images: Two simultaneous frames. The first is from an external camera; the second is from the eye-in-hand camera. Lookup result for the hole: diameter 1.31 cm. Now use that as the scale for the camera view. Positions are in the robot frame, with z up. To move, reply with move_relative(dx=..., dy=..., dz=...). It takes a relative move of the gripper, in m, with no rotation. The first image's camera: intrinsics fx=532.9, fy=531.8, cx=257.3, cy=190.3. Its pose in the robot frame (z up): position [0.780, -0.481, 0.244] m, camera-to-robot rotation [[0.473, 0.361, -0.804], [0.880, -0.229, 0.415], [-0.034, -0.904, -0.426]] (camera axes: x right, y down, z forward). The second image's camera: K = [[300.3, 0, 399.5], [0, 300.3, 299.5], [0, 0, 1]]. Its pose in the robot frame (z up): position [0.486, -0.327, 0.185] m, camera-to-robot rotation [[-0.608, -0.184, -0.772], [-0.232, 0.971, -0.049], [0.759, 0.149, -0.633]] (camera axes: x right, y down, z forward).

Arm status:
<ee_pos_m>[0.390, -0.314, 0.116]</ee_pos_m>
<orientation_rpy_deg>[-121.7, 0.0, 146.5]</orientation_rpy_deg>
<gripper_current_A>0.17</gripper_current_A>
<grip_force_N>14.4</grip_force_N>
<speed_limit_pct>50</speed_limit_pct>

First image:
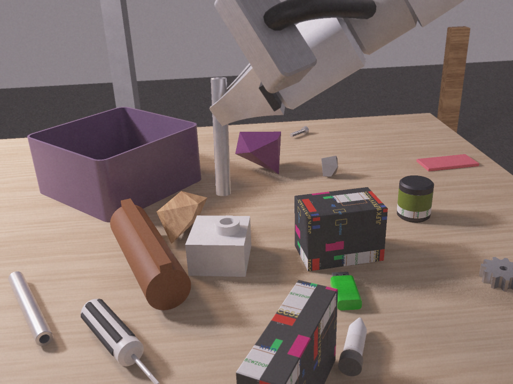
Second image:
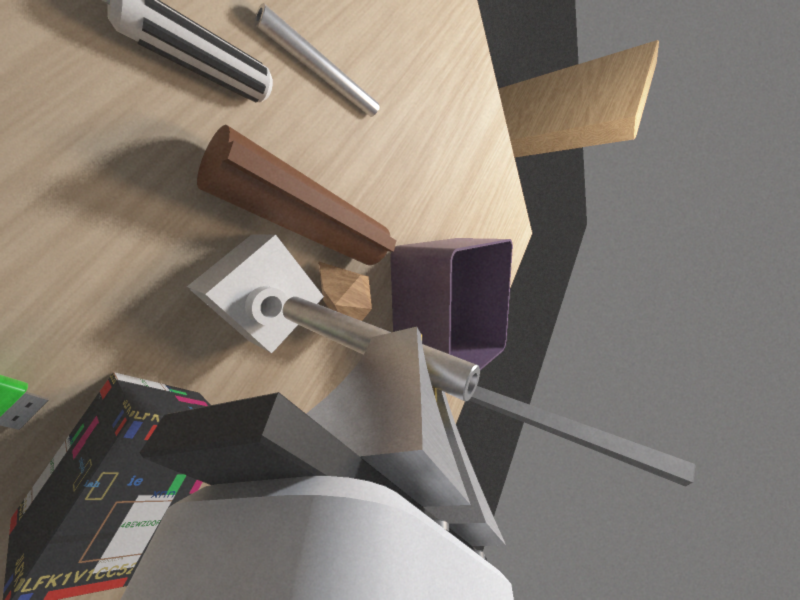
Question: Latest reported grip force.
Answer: 14.4 N
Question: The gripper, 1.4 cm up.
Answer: move_relative(dx=0.000, dy=0.000, dz=0.014)
